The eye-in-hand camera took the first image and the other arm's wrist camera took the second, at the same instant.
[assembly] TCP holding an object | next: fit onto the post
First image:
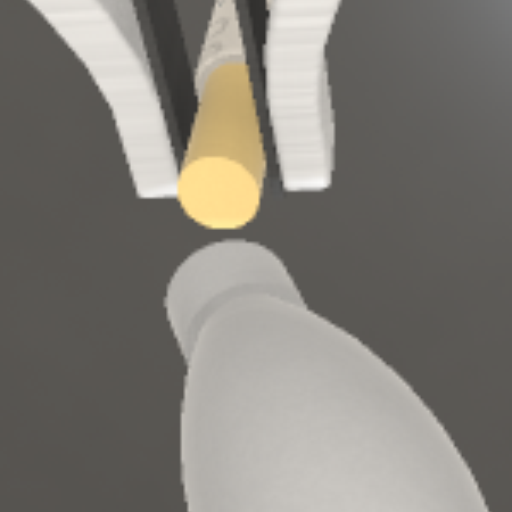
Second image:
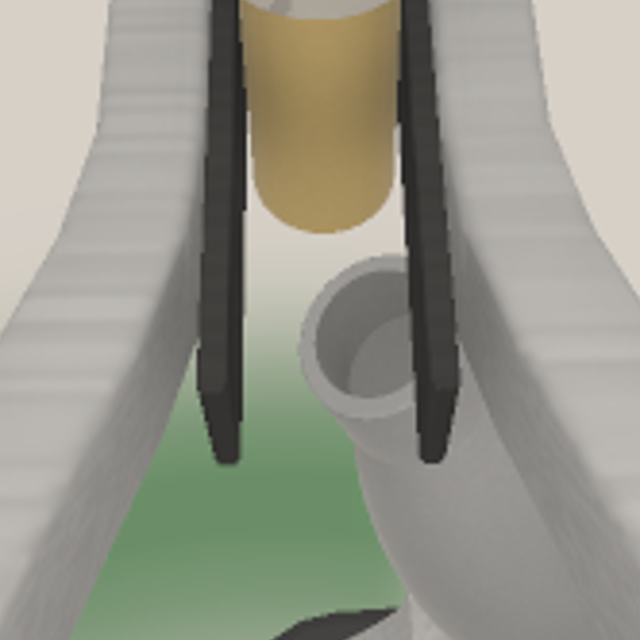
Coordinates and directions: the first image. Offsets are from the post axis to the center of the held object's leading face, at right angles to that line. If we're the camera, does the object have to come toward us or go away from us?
away from us

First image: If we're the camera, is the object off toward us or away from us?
toward us

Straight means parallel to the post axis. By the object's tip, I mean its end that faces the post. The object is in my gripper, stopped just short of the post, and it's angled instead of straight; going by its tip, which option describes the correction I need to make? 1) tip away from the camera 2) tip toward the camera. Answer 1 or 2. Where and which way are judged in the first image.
2

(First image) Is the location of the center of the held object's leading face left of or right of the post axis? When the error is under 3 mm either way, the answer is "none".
Right

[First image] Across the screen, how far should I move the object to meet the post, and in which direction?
4 mm to the left

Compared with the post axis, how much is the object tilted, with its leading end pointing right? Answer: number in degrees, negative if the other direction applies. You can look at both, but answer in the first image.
-19
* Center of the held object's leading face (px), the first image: (228, 297)
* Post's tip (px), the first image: (218, 194)
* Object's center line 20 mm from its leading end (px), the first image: (268, 380)
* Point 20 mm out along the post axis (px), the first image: (201, 271)
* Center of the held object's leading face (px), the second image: (376, 331)
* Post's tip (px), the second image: (323, 169)
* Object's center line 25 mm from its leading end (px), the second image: (456, 438)
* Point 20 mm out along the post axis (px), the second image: (326, 285)
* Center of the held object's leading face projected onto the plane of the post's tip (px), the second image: (380, 177)
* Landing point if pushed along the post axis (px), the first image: (250, 187)

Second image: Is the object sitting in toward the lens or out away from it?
in

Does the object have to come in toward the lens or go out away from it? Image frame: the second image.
out
